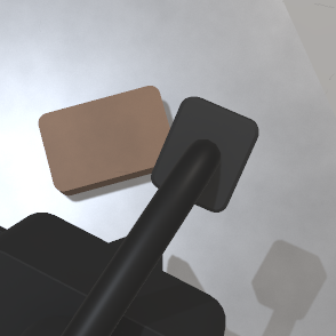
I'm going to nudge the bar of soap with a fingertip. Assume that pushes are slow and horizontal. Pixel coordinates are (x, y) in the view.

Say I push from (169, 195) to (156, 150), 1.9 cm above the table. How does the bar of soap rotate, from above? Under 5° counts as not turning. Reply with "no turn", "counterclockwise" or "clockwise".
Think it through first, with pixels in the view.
In the view, it goes mostly up.
The center of mass is at (108, 141).
The push's line passes right of the center of mass.
Pushing up, right of the center of mass, turns it counterclockwise.
Answer: counterclockwise
